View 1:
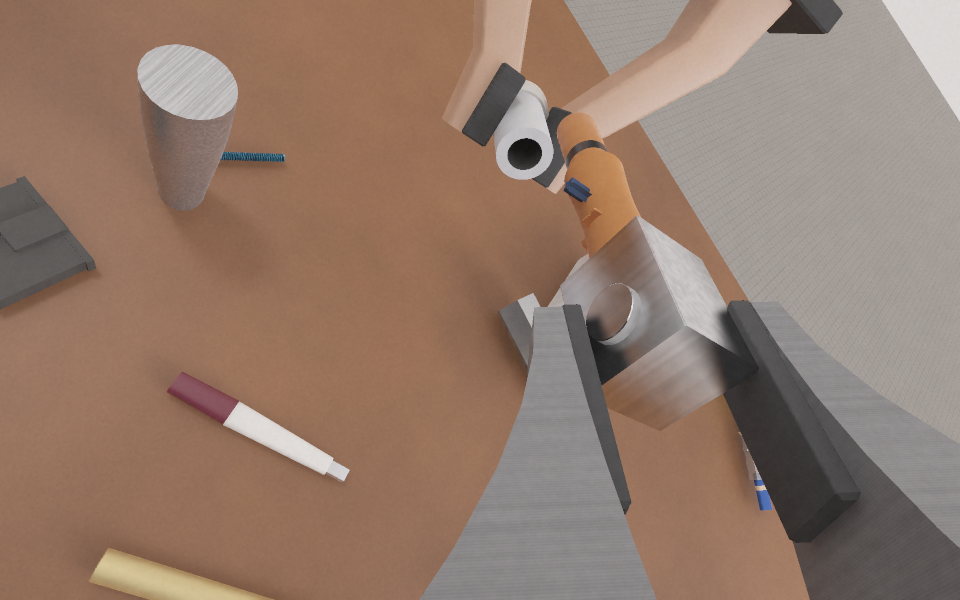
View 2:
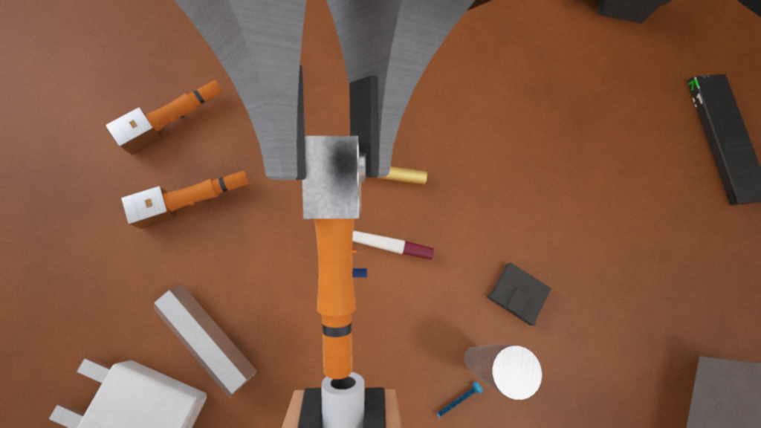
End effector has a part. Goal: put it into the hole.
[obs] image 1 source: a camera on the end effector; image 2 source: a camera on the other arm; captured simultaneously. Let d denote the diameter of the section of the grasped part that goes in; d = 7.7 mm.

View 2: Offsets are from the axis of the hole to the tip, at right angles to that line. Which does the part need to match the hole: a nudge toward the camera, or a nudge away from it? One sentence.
It needs a nudge away from the camera.
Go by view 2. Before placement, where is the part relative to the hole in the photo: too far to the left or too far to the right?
It's too far to the left.
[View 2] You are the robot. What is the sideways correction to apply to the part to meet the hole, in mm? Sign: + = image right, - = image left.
+1.4 mm
